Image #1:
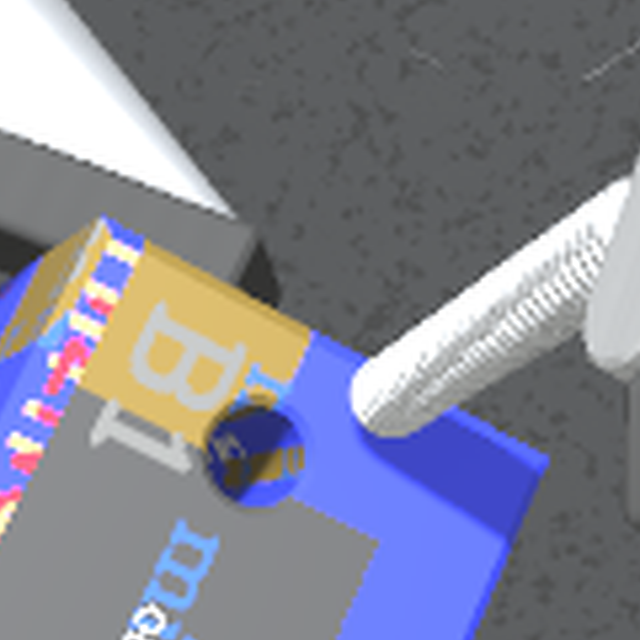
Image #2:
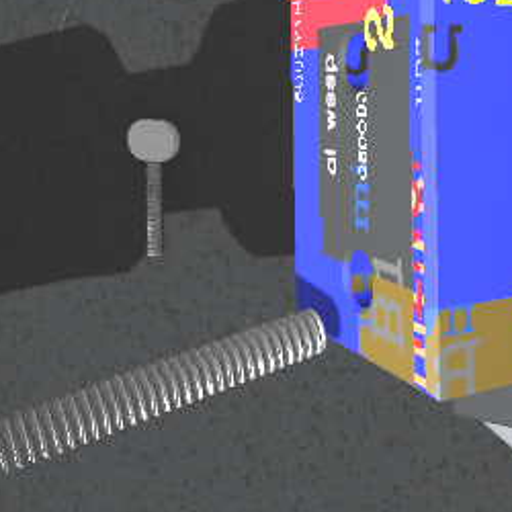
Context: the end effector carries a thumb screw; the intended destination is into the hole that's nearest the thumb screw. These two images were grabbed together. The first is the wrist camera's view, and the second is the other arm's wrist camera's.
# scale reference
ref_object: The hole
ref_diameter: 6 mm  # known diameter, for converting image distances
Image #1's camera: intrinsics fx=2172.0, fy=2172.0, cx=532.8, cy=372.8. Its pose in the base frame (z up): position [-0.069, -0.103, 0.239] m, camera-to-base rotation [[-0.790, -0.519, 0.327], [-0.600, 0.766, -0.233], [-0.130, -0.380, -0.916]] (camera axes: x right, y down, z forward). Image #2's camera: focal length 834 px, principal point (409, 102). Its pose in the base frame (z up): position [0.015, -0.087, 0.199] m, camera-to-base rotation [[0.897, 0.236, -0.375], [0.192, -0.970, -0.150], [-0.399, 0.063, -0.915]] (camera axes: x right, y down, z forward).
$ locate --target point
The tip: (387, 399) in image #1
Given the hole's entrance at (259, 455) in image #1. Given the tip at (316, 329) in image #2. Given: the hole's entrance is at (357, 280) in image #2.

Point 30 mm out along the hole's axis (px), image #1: (456, 415)
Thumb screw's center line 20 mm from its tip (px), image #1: (530, 303)
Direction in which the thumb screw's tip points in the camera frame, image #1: [-0.42, 0.25, 0.87]
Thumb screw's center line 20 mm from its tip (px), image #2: (129, 398)
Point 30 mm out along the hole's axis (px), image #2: (42, 326)
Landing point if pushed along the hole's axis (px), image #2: (337, 325)
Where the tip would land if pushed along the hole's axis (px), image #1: (372, 402)
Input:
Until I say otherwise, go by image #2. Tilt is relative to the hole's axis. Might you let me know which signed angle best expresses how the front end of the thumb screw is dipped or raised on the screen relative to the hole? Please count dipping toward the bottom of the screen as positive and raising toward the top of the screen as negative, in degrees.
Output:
-9.2°
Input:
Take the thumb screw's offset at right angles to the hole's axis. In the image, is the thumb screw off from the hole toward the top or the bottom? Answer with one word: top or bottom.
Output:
bottom
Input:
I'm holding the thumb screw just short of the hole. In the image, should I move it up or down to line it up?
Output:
up
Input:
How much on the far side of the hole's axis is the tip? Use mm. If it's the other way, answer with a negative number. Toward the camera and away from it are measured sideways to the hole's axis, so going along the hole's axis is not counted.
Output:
6
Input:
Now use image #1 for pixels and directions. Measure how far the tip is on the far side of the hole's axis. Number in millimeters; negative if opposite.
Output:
8
